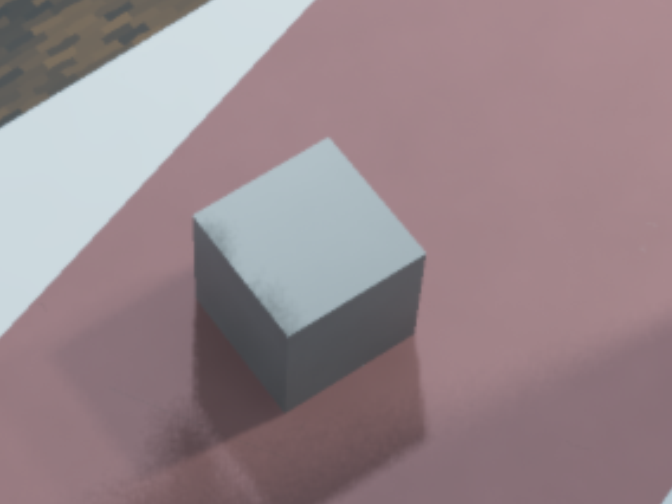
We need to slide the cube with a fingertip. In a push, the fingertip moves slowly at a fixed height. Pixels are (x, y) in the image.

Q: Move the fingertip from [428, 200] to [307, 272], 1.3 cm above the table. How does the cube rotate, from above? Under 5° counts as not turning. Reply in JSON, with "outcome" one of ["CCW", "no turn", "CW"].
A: {"outcome": "CCW"}
